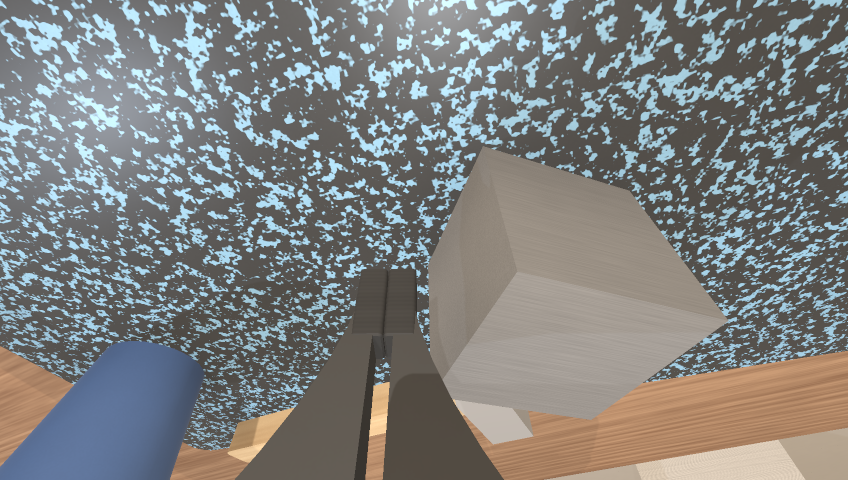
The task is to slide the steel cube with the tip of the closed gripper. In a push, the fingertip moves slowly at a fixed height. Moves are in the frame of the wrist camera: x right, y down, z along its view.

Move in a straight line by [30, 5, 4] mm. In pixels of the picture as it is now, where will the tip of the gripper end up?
[486, 294]

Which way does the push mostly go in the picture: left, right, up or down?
right

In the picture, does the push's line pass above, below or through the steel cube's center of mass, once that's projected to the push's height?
Through it

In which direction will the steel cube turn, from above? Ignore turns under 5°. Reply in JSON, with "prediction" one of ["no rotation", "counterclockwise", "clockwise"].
{"prediction": "no rotation"}

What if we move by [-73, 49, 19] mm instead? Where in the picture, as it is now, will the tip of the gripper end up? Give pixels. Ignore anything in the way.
[188, 413]
